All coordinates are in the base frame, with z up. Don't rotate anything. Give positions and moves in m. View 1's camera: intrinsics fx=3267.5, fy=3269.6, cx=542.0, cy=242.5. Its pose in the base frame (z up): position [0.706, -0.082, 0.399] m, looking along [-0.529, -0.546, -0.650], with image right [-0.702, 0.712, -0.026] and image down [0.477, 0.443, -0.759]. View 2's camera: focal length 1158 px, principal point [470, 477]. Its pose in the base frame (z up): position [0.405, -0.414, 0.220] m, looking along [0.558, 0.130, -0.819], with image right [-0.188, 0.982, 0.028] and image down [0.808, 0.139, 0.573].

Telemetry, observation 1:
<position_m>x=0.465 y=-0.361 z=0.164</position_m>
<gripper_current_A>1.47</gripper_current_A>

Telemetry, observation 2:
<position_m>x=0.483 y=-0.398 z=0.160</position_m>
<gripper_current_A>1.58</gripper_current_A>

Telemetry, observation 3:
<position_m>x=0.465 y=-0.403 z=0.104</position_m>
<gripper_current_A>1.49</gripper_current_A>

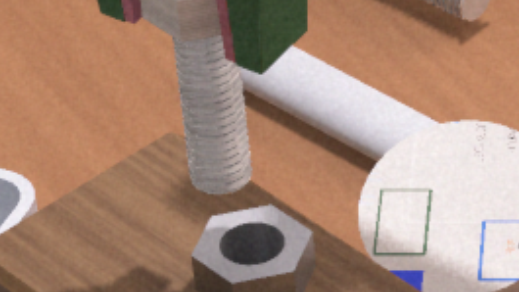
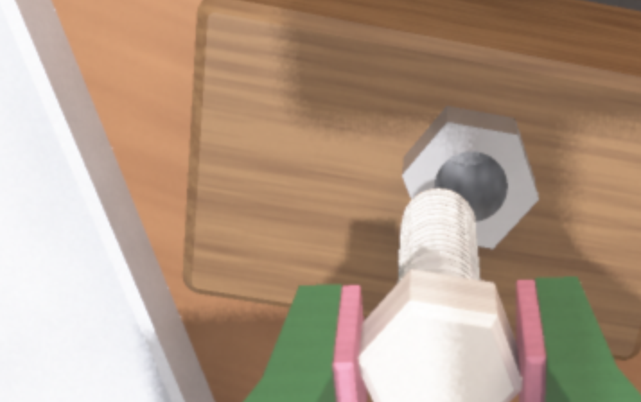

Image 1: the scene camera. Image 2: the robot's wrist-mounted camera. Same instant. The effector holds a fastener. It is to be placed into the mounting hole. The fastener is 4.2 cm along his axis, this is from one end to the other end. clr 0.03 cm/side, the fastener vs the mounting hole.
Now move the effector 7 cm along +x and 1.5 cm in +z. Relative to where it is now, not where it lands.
x=0.070 y=0.000 z=0.015
